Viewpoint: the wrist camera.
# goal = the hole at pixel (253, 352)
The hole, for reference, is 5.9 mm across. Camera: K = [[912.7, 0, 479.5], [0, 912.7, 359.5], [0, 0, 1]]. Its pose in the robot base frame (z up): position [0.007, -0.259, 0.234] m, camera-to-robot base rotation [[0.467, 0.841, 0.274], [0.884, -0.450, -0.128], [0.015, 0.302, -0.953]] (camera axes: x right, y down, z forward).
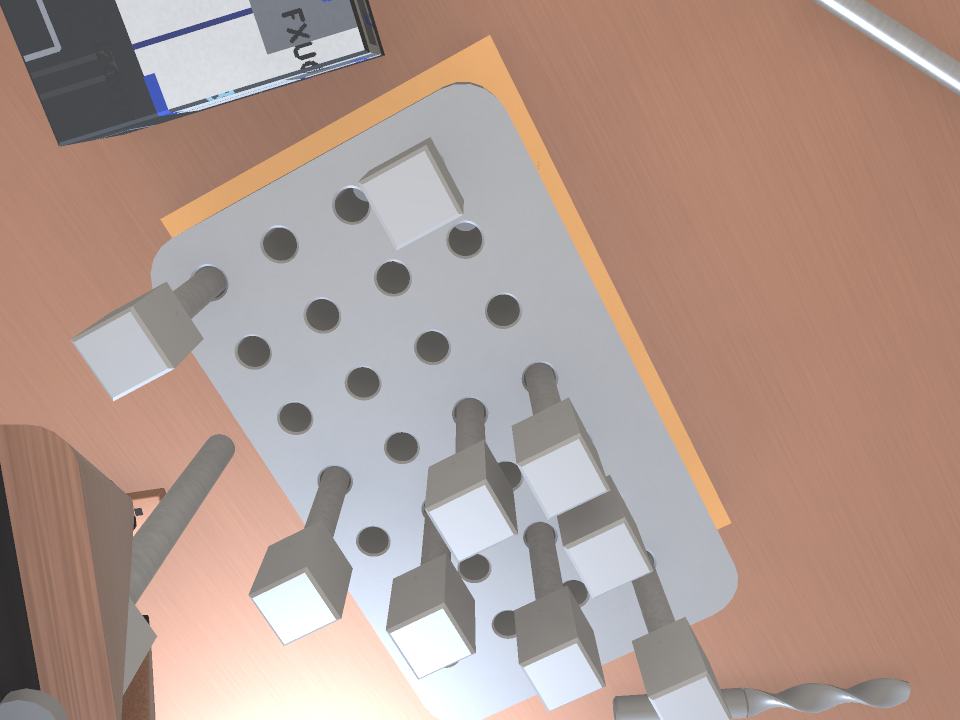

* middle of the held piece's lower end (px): [220, 447]
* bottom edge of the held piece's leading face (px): [221, 461]
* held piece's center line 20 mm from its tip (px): [186, 495]
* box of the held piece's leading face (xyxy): [205, 433, 235, 461]
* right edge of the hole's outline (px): [269, 352]
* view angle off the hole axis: 21°
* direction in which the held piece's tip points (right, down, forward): [-0.02, -0.27, 0.96]
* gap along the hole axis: 1.24 cm
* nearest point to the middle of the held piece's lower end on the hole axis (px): [236, 373]
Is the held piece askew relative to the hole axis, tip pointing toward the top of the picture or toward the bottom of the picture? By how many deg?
down, 2°
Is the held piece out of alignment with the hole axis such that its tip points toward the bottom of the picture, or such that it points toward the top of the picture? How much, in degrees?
down, 2°
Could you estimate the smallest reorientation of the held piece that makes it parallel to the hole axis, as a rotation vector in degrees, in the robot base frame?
[1, 2, 0]
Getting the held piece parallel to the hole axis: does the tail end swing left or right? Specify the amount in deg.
0°
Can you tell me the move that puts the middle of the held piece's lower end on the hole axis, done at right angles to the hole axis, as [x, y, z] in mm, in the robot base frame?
[-10.0, 9.7, 0.0]
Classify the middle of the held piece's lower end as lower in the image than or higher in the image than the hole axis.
lower
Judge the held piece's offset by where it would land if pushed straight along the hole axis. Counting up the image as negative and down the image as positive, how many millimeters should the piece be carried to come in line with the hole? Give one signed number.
-13.3 mm
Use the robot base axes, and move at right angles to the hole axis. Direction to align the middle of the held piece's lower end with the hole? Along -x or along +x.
-x
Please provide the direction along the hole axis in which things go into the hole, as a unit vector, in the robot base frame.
[0.00, 0.00, -1.00]
